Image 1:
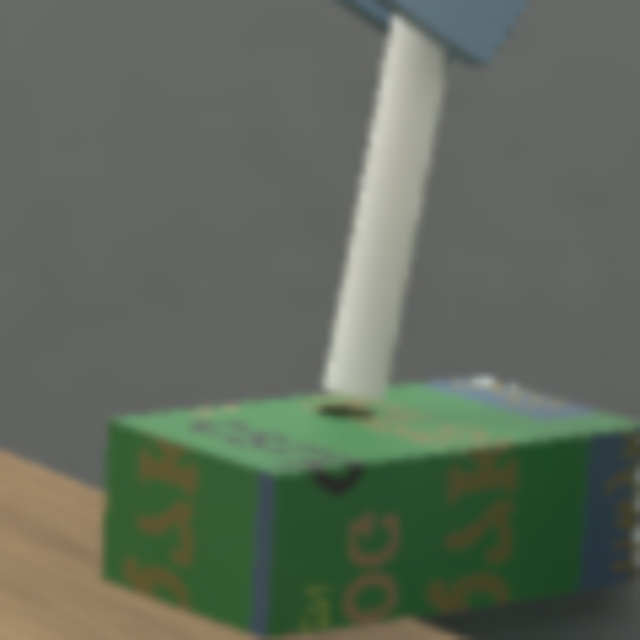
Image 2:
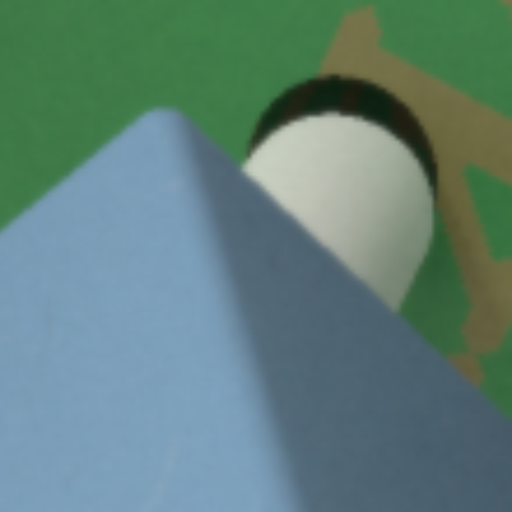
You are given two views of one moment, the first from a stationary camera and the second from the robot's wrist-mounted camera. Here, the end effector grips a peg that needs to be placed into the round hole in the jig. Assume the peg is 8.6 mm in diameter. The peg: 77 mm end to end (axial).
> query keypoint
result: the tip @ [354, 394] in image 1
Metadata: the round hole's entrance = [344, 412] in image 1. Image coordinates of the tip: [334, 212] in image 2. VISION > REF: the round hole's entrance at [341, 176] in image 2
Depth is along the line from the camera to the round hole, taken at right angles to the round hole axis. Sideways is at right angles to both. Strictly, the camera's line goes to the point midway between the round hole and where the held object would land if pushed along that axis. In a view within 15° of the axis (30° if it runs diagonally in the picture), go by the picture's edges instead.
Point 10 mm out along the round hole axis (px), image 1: [348, 344]
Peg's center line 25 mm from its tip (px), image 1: [386, 222]
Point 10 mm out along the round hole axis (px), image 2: [255, 219]
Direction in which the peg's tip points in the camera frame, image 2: [0.24, -0.24, 0.94]
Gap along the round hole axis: 0.3 cm
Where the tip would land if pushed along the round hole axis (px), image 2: [355, 201]
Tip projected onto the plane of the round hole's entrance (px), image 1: [353, 412]
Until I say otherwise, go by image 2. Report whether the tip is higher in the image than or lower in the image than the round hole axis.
Lower
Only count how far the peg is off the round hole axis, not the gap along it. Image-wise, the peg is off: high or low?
Low
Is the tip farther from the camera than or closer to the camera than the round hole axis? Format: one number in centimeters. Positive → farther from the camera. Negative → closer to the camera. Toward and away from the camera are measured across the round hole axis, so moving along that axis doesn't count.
0.0
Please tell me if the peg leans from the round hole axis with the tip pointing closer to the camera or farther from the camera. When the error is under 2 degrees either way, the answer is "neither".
Farther
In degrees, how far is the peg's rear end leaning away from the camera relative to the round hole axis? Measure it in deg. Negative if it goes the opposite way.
-10
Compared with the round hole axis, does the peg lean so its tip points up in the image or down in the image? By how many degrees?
8 degrees up
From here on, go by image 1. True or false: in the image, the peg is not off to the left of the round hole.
True
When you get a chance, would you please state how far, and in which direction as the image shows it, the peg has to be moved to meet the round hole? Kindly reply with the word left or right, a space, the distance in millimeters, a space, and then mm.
left 1 mm
